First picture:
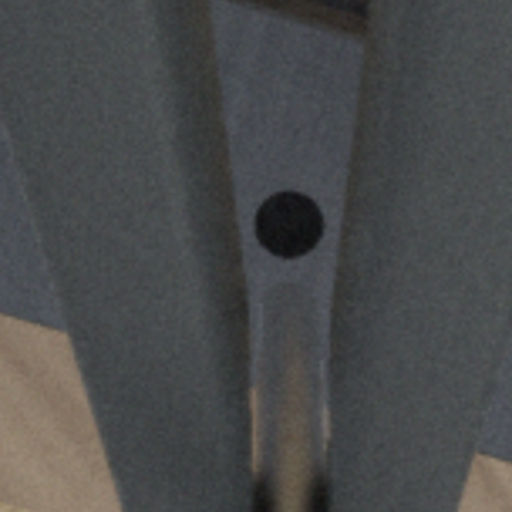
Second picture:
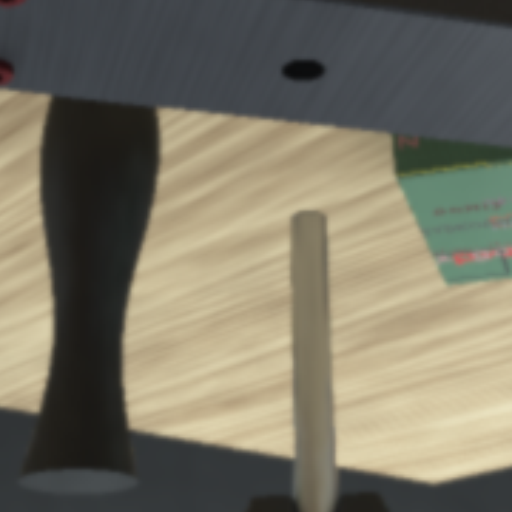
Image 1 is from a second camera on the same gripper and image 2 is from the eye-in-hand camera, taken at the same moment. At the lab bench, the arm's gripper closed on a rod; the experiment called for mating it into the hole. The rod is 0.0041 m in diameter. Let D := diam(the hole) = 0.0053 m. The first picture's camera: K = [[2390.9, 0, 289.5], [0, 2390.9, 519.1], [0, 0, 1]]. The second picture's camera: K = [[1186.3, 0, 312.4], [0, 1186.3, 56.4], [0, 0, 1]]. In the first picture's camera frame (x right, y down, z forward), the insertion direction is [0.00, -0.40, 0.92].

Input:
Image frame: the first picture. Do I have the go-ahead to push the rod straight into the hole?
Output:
Yes. It's lined up and straight, so push it straight in.
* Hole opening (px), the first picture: (289,224)
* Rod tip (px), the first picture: (290,308)
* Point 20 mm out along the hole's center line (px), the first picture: (289,310)
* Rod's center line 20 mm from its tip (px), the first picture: (290,412)
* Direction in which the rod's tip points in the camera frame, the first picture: [0.00, -0.39, 0.92]
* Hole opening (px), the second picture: (303,70)
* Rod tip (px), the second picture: (308,216)
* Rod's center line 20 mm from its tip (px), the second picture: (313,399)
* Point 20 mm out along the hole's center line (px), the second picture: (308,229)
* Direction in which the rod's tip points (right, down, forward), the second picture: [-0.03, -0.86, 0.51]
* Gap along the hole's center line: 18.2 mm
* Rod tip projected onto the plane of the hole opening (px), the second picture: (303,72)
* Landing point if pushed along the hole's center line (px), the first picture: (289,231)
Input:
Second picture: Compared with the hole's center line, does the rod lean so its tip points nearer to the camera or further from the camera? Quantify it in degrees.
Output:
0°
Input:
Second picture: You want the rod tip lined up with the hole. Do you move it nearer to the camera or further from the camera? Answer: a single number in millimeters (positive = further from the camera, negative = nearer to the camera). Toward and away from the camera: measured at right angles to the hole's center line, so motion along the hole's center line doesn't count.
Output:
-0.5
